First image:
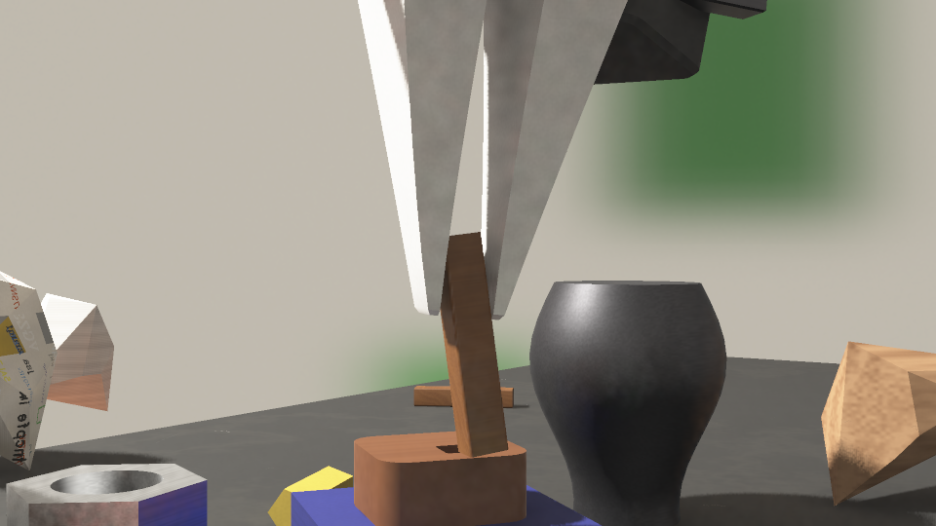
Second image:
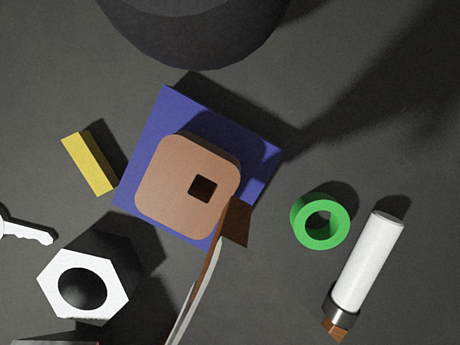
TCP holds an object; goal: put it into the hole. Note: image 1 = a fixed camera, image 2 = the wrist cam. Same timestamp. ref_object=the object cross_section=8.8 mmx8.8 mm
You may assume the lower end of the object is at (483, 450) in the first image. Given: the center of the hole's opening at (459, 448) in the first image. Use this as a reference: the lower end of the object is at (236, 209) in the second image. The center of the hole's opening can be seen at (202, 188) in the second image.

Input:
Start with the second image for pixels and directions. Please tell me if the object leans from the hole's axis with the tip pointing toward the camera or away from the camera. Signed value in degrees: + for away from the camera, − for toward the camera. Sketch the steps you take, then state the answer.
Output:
If it were straight, the object would be seen about 23° from end-on
It's seen about 29° from end-on
Its rear end leans 29 - 23 = 6° away from the camera, so its tip points toward the camera
Answer: -6
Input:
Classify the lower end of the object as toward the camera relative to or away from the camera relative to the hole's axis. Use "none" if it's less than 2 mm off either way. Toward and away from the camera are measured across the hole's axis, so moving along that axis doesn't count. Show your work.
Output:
The second image: tip at (236, 209), hole at (202, 188)
The first image: tip at (483, 450), hole at (459, 448)
Let g be the gap along the axis, d the offset away from the second image's camera, and s the offset to the right in the second image
s ≈ 14.4 mm
In the second image it looks 1.0 mm out along the axis: 0.35 g + 0.91 d - 0.2 s = 1.0
In the first image it looks -0.4 mm out along the axis: 0.98 g - 0.1 d - 0.16 s = -0.4
Solving: g = 2.3 mm, d = 3.4 mm
Answer: Away
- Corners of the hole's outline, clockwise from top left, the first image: (434, 446), (471, 443), (485, 450), (447, 453)
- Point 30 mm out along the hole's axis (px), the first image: (459, 317)
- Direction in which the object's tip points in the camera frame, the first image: [0.13, 0.99, 0.03]
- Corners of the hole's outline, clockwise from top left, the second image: (197, 172), (218, 184), (207, 204), (186, 193)
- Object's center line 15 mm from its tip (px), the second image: (231, 232)
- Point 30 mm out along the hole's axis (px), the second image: (183, 225)
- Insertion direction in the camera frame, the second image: [0.06, -0.25, 0.97]
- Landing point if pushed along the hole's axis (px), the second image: (237, 206)
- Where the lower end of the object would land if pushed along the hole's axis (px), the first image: (483, 461)
